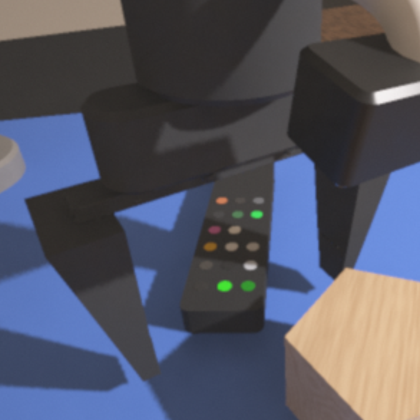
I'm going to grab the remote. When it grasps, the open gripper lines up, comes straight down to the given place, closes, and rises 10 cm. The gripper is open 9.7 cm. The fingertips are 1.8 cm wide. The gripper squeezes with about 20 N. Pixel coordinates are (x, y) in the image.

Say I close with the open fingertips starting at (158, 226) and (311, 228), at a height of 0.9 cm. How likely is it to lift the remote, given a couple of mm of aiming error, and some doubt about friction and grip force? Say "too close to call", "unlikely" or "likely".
likely
